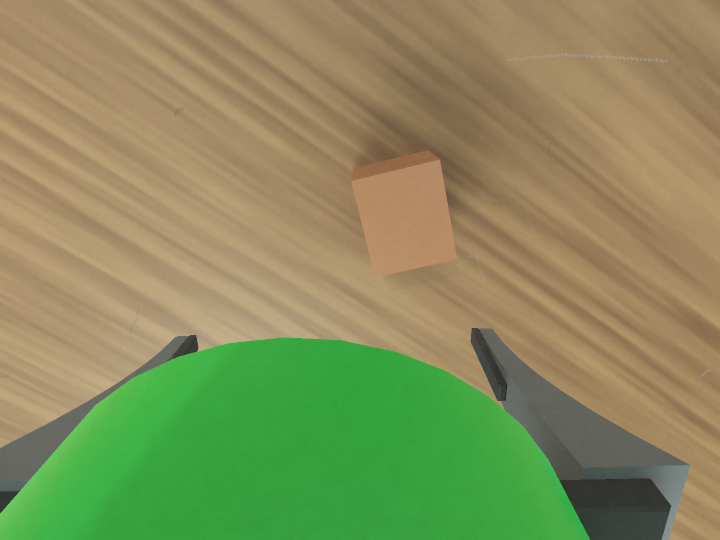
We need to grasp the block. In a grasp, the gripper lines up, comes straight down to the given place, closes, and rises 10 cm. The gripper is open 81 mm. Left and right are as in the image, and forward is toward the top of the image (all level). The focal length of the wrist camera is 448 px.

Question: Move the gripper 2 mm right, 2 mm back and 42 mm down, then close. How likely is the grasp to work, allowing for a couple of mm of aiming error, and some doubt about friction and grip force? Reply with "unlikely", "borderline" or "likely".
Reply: unlikely

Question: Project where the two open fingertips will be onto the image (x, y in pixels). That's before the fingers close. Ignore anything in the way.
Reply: [240, 292] and [449, 286]

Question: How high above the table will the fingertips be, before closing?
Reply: 10 mm
